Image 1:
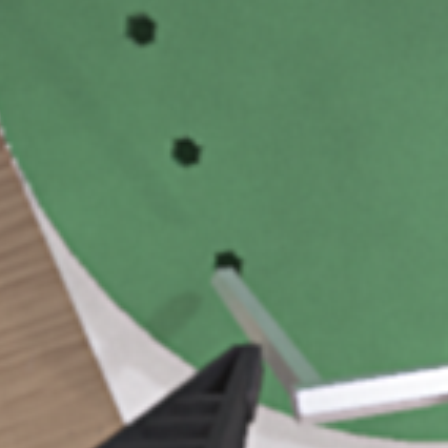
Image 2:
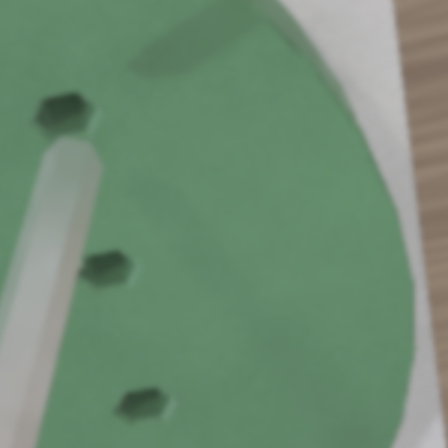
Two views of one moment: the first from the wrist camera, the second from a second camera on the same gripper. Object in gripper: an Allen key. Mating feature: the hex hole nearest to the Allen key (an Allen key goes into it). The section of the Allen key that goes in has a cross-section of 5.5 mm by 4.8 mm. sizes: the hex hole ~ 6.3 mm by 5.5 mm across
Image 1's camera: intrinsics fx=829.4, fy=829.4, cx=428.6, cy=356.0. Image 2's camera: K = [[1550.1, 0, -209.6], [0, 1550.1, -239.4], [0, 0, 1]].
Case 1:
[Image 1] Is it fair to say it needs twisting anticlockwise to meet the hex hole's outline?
Yes

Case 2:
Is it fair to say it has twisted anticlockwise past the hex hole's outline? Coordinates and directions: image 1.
No

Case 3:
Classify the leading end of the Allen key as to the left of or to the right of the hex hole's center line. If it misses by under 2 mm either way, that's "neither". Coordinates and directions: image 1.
neither

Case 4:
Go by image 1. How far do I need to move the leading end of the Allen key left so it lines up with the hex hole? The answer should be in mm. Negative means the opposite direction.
0.5

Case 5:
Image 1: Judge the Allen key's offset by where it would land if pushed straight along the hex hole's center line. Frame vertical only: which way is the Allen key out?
Toward the bottom

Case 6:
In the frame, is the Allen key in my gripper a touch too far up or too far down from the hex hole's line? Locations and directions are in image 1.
down

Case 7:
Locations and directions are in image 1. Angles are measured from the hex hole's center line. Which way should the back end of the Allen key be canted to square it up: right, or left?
It should be canted left.

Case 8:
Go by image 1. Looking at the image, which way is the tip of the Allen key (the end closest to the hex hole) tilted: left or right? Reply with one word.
left

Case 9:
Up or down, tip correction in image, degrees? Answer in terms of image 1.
Down 6°

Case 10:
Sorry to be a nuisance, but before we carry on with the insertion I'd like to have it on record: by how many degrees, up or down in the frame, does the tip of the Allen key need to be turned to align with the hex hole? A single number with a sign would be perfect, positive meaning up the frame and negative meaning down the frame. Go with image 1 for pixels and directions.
-6°

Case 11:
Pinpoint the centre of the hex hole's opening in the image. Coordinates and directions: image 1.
(227, 265)

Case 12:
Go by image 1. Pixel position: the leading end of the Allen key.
(224, 280)

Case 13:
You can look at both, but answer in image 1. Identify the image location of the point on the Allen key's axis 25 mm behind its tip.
(254, 320)

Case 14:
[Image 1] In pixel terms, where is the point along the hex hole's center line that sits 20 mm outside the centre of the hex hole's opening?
(210, 282)

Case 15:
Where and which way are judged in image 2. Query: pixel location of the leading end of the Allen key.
(74, 158)

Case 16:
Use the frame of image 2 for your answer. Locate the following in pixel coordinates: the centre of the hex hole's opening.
(66, 118)

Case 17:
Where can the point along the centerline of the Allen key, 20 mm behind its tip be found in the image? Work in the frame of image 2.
(34, 304)

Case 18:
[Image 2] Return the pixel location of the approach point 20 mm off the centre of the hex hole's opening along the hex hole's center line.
(100, 280)

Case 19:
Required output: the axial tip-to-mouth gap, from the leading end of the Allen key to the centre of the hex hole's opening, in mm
7.2

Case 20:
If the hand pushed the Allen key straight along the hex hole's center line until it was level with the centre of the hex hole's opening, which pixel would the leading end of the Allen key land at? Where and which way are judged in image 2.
(62, 104)

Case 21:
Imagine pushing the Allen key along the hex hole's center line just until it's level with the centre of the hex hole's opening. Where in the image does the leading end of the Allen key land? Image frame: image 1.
(230, 274)
